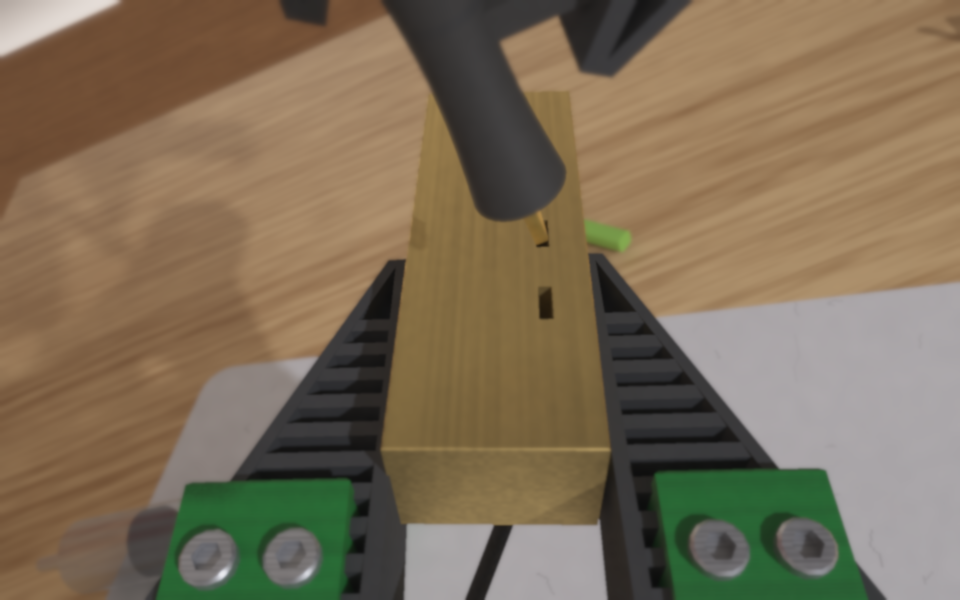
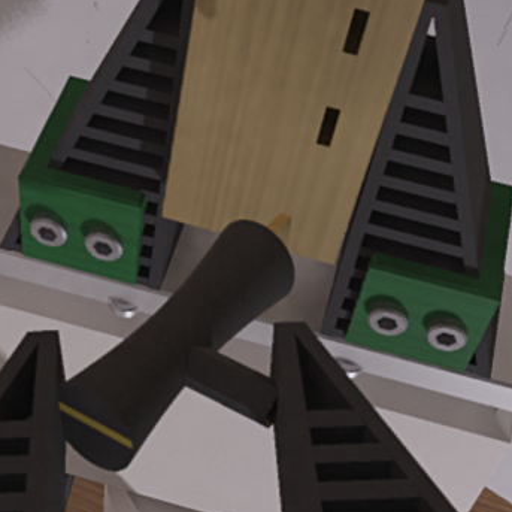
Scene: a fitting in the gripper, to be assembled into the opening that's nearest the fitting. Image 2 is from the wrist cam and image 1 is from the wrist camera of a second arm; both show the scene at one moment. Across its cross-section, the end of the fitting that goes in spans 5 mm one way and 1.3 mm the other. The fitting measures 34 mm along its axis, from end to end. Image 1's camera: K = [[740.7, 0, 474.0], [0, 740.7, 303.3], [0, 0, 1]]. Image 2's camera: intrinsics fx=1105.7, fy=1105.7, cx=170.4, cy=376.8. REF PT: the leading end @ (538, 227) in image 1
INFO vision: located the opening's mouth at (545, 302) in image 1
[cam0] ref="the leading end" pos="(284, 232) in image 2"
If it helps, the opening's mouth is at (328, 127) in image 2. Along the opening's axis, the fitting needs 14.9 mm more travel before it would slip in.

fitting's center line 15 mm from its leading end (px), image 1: (482, 105)
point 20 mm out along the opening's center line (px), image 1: (551, 163)
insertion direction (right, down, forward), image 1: [0.04, 0.69, 0.73]
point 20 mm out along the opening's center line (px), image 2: (294, 242)
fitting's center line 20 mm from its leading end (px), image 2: (178, 339)
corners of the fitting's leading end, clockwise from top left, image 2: (281, 211), (291, 216), (288, 252), (277, 248)
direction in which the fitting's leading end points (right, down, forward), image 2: [0.57, -0.59, 0.56]
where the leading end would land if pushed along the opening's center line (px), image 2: (309, 149)
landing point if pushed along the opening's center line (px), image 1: (535, 325)

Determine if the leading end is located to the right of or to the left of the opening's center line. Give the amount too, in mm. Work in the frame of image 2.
1.3 mm left

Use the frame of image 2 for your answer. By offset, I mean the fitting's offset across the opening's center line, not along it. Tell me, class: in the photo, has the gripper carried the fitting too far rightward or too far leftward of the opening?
It has carried it too far leftward.

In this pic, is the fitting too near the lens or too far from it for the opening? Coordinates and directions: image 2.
Too far

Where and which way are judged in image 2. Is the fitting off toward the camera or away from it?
away

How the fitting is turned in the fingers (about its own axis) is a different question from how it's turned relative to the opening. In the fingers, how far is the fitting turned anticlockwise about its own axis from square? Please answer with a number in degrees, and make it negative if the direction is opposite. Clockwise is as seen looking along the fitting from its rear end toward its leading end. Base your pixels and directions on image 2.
-2

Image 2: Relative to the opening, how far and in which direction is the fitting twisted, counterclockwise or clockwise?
It's twisted 8° counterclockwise.

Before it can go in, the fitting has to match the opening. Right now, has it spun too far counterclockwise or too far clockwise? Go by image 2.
counterclockwise

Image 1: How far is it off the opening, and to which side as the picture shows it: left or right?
1.1 mm to the left

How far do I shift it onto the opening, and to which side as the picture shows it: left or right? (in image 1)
1.1 mm to the right
